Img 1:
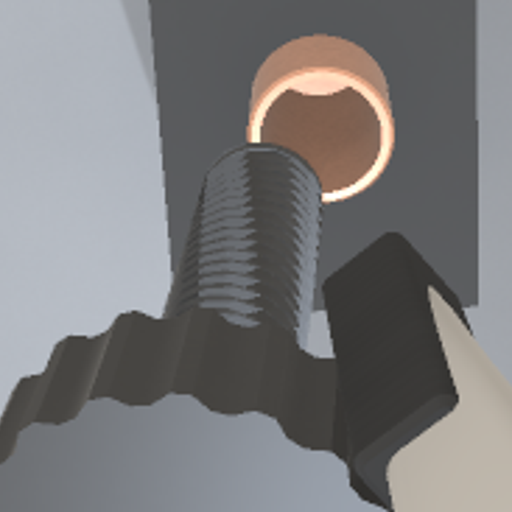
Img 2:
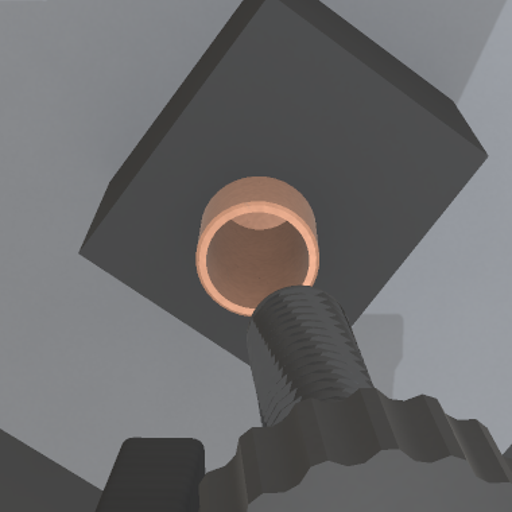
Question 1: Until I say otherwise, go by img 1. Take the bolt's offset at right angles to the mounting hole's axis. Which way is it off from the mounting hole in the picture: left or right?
Left
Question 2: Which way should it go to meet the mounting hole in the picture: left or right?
Right
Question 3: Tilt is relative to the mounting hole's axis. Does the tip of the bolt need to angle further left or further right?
Further left
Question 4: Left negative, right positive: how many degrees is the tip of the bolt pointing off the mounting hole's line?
4°
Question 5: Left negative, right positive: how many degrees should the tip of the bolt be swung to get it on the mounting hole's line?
-4°
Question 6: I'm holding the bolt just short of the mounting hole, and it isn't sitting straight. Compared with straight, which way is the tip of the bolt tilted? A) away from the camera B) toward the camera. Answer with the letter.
B
